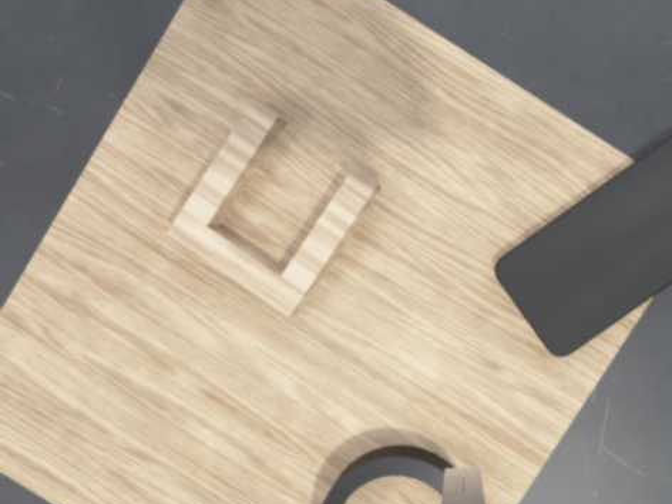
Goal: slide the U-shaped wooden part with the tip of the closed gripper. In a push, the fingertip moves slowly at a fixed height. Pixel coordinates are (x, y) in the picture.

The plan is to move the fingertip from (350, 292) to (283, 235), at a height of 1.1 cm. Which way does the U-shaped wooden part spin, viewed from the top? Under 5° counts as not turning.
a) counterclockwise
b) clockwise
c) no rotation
c
